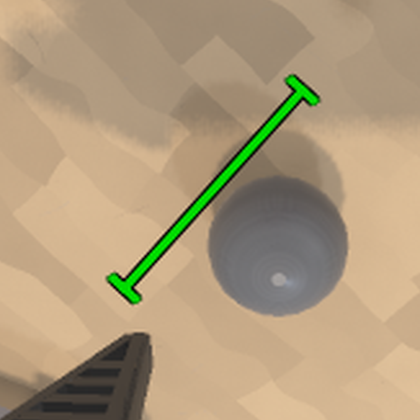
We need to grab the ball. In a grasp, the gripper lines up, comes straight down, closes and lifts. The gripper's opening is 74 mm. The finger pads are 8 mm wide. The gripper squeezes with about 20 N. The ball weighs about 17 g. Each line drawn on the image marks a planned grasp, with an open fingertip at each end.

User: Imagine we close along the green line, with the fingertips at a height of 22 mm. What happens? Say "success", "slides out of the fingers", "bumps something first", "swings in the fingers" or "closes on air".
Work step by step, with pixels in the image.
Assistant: Open fingertips: (124, 288) and (302, 90)
Way in: clear.
Between the pads: nothing. They close 2 mm to the side of it.
Answer: closes on air
